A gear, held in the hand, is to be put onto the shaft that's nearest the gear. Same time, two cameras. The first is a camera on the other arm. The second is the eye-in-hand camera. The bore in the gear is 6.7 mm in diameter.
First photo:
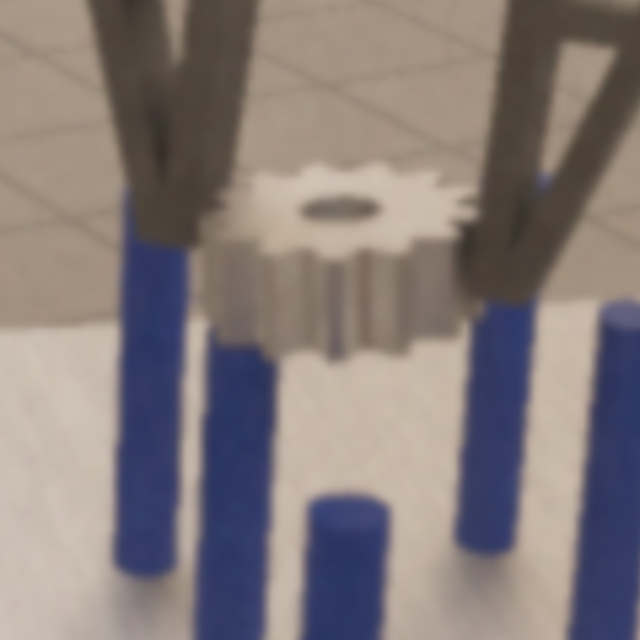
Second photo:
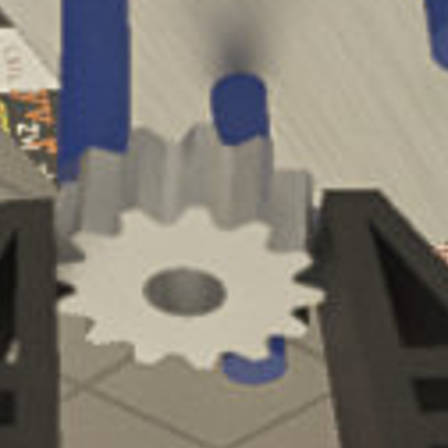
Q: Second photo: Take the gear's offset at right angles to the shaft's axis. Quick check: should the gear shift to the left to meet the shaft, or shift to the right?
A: It should shift to the left.
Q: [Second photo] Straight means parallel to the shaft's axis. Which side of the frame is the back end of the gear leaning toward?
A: Left
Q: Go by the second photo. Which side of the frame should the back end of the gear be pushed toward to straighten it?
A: Right
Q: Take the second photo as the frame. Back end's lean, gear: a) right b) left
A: b
